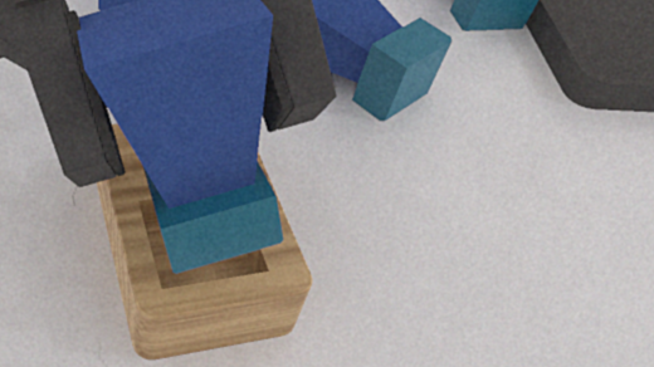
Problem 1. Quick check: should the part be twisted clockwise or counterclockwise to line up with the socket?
counterclockwise
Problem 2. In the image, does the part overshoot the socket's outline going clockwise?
Yes.
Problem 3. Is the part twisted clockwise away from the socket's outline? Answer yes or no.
Yes
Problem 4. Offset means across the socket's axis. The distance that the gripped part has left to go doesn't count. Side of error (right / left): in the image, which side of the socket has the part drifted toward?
Right
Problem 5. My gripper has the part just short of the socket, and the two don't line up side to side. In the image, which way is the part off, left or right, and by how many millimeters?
Right, 3 mm
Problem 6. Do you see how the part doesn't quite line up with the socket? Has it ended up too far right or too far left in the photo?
It's ended up too far right.
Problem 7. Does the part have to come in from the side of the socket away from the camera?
No
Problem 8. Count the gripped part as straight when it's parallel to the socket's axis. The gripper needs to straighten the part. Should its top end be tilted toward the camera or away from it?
toward
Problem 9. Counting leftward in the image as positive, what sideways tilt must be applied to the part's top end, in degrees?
-19°
